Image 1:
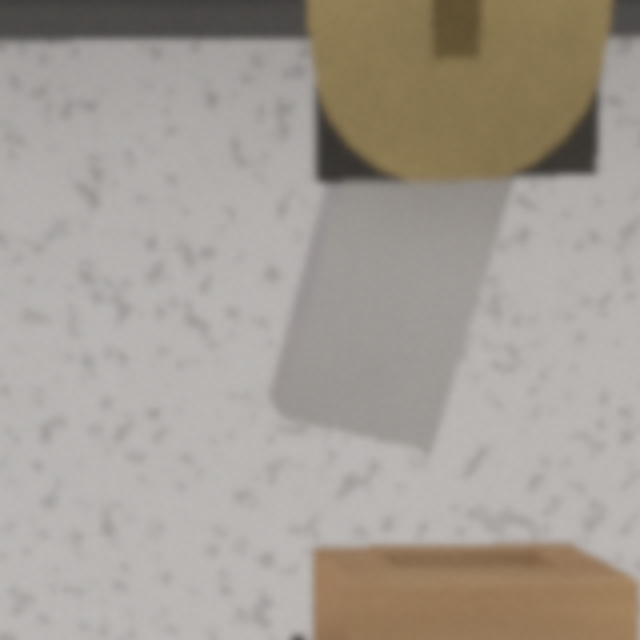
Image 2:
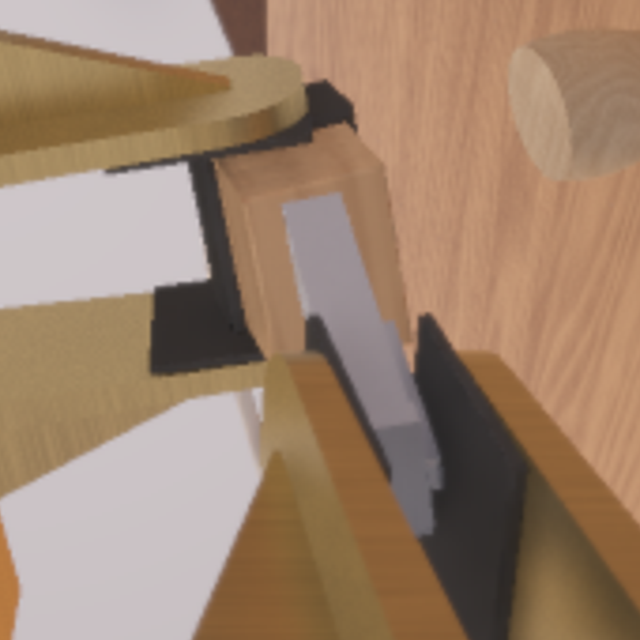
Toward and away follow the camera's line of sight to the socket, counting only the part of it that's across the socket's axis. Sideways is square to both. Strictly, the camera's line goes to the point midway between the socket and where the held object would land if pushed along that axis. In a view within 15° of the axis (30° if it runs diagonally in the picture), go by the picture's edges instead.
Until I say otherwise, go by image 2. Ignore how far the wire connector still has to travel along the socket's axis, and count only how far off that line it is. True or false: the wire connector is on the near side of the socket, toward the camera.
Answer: True

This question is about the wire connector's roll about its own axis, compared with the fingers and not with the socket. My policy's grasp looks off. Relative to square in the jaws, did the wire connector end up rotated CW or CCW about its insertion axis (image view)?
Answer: CCW

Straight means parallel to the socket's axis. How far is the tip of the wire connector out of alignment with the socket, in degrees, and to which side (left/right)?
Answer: 13 degrees, right

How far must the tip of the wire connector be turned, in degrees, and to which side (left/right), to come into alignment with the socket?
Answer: 13 degrees, left

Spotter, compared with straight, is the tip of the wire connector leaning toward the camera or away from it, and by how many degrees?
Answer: Toward the camera, 10°

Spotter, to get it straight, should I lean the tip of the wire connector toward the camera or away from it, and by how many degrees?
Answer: Away from the camera, 10°
